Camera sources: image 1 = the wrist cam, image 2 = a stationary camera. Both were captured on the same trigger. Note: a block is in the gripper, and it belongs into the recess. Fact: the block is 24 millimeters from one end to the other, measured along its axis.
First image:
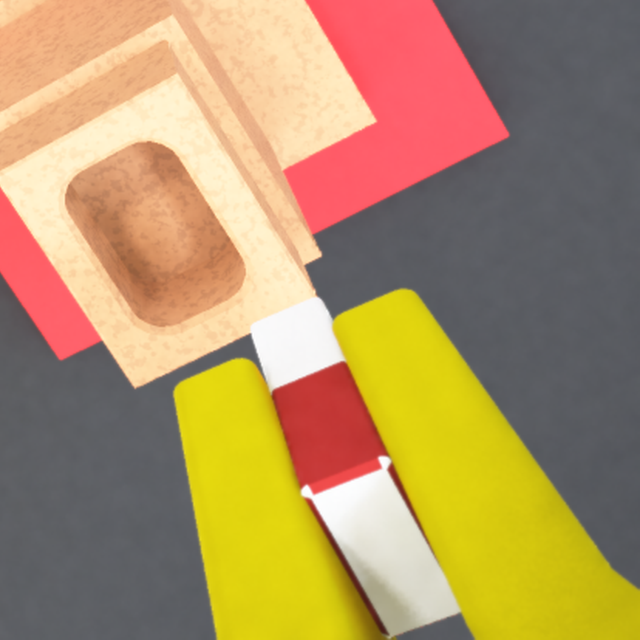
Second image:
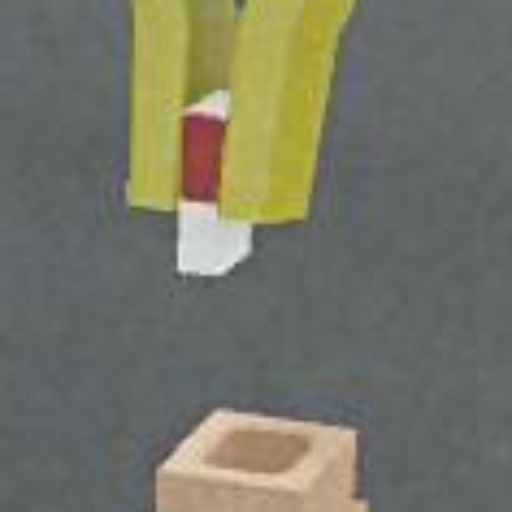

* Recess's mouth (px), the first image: [155, 238]
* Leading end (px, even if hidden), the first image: [317, 372]
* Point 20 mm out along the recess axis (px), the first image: [176, 335]
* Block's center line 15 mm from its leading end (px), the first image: [358, 477]
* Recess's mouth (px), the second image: [258, 448]
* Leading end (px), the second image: [214, 263]
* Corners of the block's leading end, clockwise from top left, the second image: [181, 271], [211, 249], [246, 254], [216, 277]
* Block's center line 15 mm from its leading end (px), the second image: [217, 163]
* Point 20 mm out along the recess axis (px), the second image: [264, 318]
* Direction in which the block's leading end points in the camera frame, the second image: [-0.09, 0.89, 0.46]
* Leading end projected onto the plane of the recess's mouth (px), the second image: [207, 426]
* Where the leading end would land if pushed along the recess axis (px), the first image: [268, 243]

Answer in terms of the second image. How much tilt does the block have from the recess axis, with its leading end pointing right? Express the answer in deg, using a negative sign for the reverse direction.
0

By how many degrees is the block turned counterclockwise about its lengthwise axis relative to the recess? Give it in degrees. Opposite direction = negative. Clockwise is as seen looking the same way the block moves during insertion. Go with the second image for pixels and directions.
-3

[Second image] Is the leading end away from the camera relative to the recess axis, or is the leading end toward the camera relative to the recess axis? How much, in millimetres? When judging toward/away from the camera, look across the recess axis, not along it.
9 mm away

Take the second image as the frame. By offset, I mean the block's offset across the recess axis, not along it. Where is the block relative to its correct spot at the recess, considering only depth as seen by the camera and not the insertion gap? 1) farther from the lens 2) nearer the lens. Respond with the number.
1

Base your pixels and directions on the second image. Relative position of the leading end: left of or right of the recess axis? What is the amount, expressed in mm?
8 mm left

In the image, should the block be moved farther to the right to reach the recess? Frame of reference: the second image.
Yes

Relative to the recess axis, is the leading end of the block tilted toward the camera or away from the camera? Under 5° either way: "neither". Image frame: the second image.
neither
